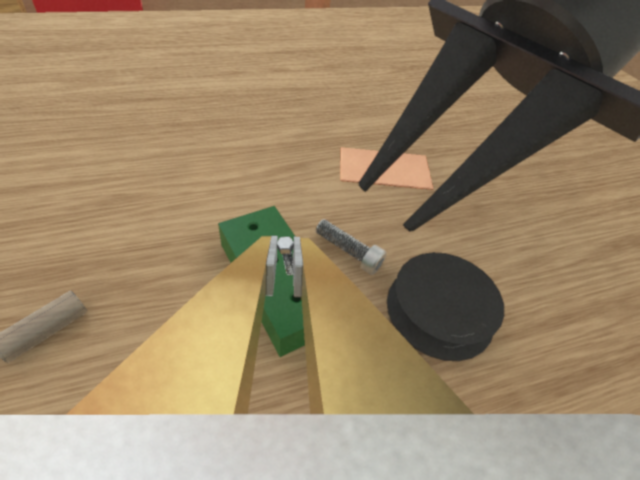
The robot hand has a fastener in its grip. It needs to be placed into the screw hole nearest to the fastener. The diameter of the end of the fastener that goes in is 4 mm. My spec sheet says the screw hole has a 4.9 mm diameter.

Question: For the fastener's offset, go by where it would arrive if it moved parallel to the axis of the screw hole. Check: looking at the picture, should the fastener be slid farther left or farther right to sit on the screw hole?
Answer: Farther right
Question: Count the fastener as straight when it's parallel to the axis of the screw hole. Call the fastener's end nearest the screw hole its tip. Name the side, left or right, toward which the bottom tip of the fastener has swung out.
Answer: right
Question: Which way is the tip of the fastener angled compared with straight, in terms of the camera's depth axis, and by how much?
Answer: Away from the camera, 2.6°
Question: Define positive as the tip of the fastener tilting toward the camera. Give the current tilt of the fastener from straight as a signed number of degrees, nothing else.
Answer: -2.6
